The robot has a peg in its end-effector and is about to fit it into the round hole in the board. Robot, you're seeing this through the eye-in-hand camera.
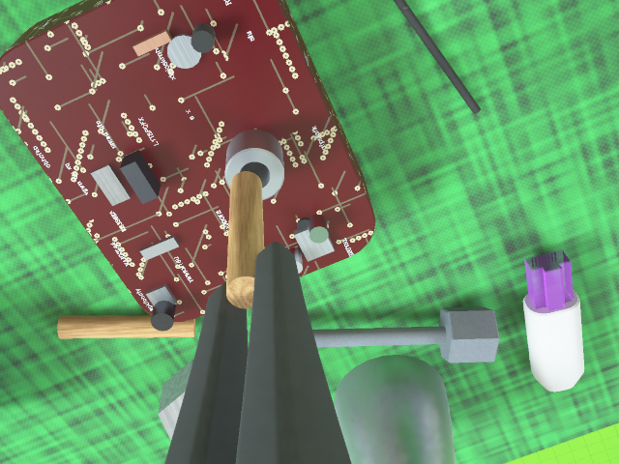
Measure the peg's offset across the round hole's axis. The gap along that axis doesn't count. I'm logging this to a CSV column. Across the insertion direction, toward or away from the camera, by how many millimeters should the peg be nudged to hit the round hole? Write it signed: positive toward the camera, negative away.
-1
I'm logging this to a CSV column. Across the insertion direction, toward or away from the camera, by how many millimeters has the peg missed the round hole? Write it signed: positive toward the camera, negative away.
1
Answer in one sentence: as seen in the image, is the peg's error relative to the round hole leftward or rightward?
Its error is leftward.
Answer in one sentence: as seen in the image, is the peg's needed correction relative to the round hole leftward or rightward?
Its needed correction is rightward.
